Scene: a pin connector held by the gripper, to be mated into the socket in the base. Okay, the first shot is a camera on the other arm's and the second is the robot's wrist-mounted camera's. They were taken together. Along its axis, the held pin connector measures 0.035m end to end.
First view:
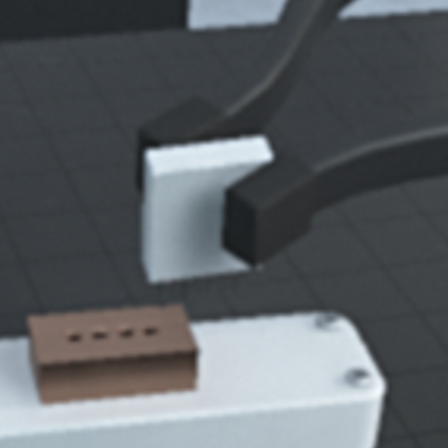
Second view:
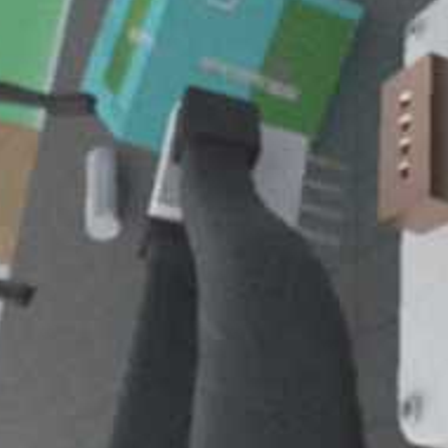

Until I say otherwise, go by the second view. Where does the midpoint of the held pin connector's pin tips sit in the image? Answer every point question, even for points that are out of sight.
(342, 206)

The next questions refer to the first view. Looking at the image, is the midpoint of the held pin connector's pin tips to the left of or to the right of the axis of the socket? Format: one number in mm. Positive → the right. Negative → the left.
16.7

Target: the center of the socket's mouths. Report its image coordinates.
(113, 333)

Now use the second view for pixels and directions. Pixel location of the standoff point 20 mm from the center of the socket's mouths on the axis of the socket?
(315, 105)

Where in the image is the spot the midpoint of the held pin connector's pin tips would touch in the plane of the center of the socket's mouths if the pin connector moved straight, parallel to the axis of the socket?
(386, 219)

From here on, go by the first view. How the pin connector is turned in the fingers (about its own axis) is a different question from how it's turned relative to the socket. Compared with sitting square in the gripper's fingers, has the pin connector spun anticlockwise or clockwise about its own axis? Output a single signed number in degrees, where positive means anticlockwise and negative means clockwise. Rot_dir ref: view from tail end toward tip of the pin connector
-31

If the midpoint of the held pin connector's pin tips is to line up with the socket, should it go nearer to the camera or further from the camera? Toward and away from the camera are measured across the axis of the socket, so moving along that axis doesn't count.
Further

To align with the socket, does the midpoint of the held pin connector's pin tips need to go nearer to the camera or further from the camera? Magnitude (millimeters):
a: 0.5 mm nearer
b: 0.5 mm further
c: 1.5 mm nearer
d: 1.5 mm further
d

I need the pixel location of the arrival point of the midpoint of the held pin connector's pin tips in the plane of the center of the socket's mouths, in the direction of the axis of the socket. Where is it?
(198, 341)

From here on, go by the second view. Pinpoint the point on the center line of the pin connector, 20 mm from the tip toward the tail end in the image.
(241, 178)

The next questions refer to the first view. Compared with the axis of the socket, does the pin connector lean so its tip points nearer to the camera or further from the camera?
Further

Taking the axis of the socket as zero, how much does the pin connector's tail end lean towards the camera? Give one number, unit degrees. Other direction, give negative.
11

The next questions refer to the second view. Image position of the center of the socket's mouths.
(404, 136)

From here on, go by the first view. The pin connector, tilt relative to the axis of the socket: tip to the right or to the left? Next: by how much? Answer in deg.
Right, 1°

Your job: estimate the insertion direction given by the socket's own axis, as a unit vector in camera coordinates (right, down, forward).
[-0.06, 0.77, 0.64]

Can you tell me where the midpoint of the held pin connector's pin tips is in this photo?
(200, 300)

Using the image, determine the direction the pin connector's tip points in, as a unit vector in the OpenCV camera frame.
[-0.04, 0.63, 0.78]

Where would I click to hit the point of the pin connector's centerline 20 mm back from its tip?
(205, 220)
